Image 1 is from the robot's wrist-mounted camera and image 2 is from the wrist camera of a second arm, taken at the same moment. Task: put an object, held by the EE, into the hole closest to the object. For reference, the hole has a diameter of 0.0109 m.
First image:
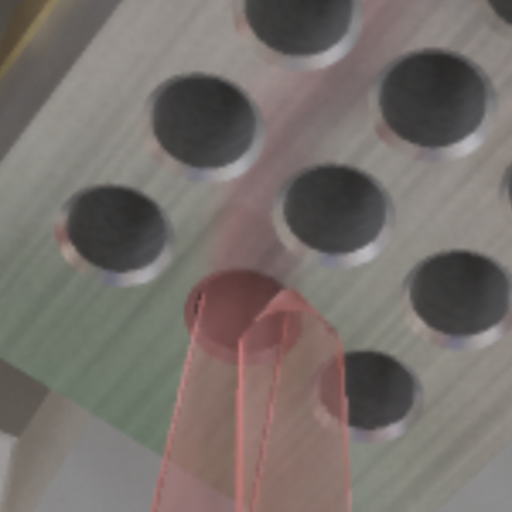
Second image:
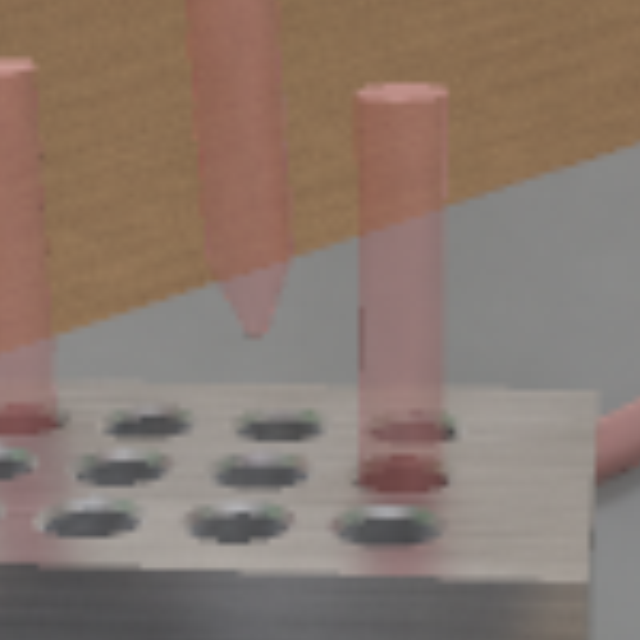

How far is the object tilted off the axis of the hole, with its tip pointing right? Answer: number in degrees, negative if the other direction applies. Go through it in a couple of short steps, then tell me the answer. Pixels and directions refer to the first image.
Tip at (289, 298)
30 mm back along its center line: (293, 496)
If it were straight, that would be at (254, 494)
The difference has a component of 39.2 px right
At about 11.53 px/mm, that's 39.2 / 11.53 = 3.4 mm
Its rear end leans asin(3.4 / 30) = 7° that way, so its tip points left
Answer: -7
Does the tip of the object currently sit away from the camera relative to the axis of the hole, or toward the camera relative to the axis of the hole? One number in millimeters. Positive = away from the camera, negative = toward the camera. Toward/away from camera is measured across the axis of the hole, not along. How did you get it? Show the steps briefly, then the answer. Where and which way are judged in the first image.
The first image: tip at (289, 298), hole at (333, 216)
The second image: tip at (256, 333), hole at (260, 470)
Let g be the gap along the axis, d the offset away from the first image's camera, and s the offset to the right in the first image
s ≈ -3.1 mm
In the first image it looks 8.6 mm out along the axis: 0.54 g + 0.84 d + 0.01 s = 8.6
In the second image it looks 15.6 mm out along the axis: 0.94 g + 0.11 d + 0.32 s = 15.6
Solving: g = 17.8 mm, d = -1.2 mm
Answer: -1.2
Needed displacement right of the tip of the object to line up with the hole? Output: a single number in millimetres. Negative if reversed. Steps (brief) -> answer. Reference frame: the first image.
Tip at (289, 298), hole at (333, 216)
Gap along the axis ≈ 17.7 mm
Pushed straight in, it lands at (306, 202)
Its miss has a component of 29.3 px left
Scale that way ≈ 9.57 px/mm
Offset = 29.3 / 9.57 = 3.1 mm
Answer: +3.1
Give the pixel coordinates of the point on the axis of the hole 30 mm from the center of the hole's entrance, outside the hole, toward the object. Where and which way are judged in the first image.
(306, 387)
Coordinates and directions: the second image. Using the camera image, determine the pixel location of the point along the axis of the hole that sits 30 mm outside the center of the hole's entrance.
(253, 219)
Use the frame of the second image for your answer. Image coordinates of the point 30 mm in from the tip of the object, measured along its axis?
(235, 62)
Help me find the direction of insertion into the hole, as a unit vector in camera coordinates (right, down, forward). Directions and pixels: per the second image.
[0.04, 0.91, 0.40]
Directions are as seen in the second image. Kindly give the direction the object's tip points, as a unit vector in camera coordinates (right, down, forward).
[0.08, 0.95, 0.31]
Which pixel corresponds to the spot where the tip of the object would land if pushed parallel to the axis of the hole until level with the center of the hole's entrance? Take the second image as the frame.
(260, 480)
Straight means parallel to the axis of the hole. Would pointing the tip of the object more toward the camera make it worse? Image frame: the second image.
Yes
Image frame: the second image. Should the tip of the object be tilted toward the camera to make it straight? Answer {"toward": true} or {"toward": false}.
{"toward": false}
